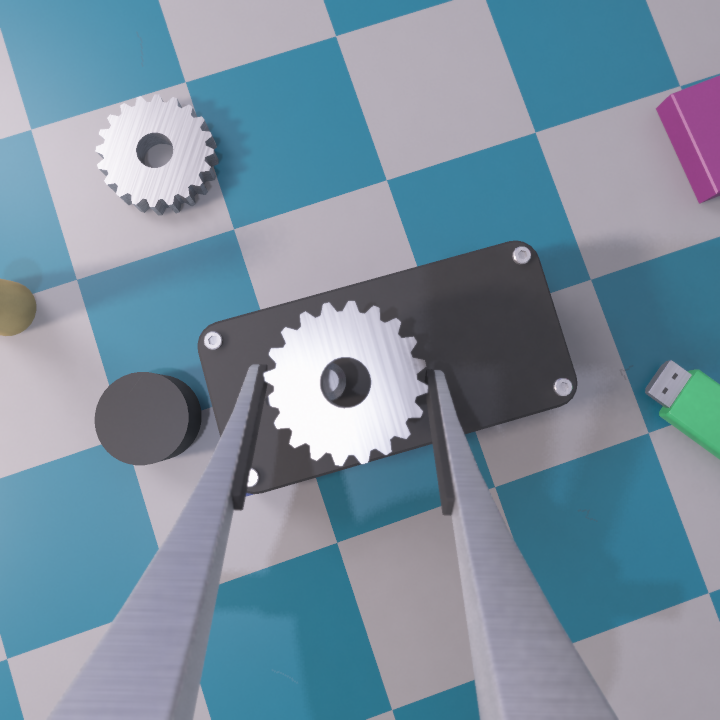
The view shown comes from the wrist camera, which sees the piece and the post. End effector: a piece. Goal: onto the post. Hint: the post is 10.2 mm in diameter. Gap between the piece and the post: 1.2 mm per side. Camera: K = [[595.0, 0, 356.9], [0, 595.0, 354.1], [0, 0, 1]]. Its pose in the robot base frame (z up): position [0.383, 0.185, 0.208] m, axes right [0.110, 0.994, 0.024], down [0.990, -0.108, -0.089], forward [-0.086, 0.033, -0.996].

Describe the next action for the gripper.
Tilt the piece's rear end 4° right and 3° up in the image, pivoting on its bottom. Move the piece 5.4 mm left. Then push it straight on.

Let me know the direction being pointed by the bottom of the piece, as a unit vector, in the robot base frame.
[-0.04, 0.07, -1.00]

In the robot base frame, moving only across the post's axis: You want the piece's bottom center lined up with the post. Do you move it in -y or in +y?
-y

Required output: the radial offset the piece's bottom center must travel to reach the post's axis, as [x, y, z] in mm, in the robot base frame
[-1.1, -5.3, 0.0]
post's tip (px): (326, 380)
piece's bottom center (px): (347, 382)
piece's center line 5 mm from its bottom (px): (346, 382)
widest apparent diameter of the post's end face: 24 px
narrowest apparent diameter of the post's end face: 24 px
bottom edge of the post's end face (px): (326, 392)
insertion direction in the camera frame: [-0.02, 0.09, 1.00]

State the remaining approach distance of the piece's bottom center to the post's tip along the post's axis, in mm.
Hard to tell when looking along the axis: about 0 to 12 mm. A side view would help.
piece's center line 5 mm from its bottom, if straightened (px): (347, 381)
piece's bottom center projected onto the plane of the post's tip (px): (347, 382)
